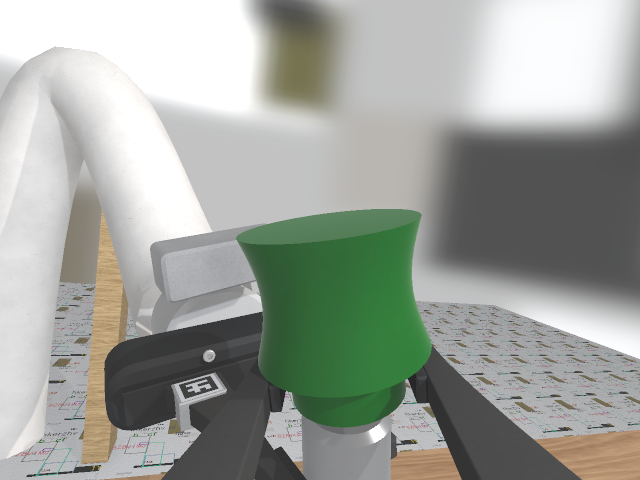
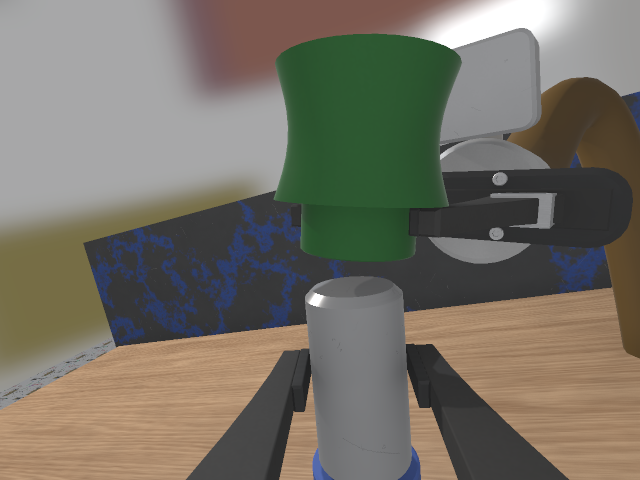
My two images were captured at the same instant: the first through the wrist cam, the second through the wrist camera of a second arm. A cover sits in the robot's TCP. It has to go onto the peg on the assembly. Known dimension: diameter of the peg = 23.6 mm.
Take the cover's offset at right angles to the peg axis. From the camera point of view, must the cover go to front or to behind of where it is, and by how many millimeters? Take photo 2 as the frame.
To front, 3.5 mm

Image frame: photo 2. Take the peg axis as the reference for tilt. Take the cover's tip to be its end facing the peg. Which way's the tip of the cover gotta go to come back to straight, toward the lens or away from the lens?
Toward

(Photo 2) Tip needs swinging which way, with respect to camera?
Toward the camera.

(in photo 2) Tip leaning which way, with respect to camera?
Away from the camera.

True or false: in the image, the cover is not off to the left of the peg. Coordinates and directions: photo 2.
True

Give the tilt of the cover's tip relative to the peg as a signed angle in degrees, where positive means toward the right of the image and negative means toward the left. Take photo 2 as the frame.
-7°

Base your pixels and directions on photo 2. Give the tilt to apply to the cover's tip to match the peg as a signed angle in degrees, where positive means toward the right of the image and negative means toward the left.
+7°

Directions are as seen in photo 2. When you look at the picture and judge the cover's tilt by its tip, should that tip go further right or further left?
The tip should go further right.
